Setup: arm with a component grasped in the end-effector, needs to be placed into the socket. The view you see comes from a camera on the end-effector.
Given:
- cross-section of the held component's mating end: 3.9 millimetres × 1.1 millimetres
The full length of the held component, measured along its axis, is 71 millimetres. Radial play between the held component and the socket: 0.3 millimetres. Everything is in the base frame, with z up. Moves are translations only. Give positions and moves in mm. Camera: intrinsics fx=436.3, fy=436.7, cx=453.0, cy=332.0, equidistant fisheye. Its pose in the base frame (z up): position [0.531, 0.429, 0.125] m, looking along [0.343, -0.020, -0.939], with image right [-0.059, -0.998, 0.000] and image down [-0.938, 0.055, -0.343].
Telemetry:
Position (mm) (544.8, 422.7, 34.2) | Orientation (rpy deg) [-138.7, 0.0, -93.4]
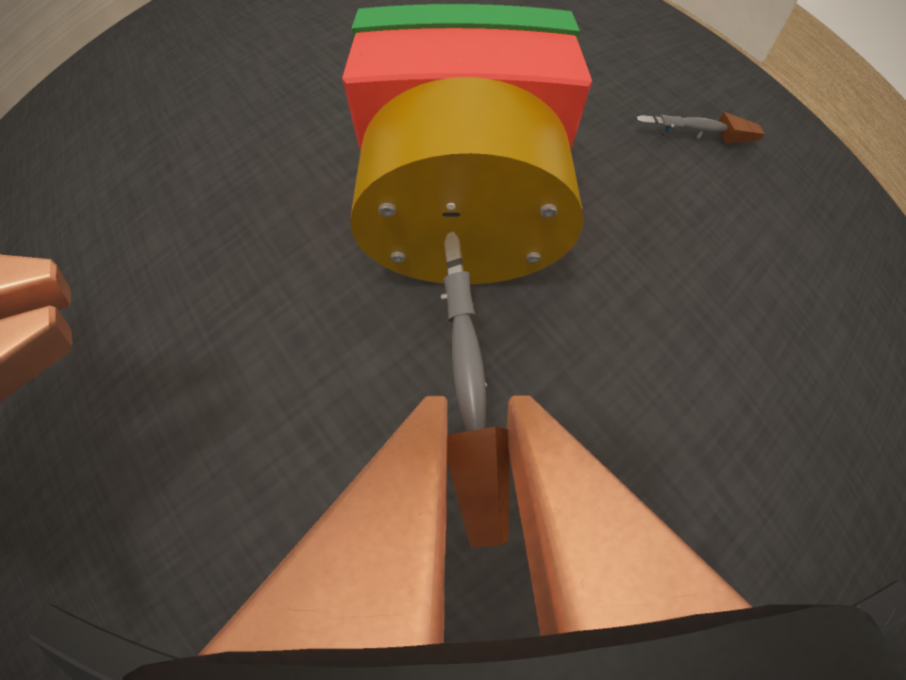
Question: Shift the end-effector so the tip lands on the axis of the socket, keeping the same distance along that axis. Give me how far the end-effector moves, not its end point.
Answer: (0.0, -0.1, 4.3)
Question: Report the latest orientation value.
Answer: [-138.7, 0.0, -93.4]
